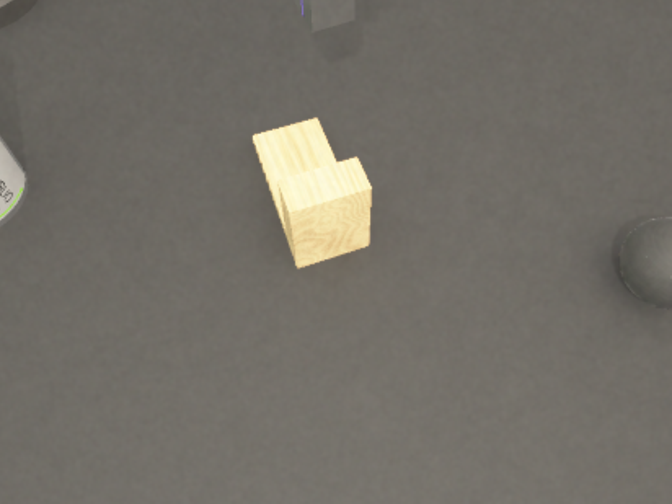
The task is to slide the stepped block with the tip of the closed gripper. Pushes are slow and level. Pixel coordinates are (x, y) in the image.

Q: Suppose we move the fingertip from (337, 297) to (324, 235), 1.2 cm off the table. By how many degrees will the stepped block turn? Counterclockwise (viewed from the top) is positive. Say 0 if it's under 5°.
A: 0
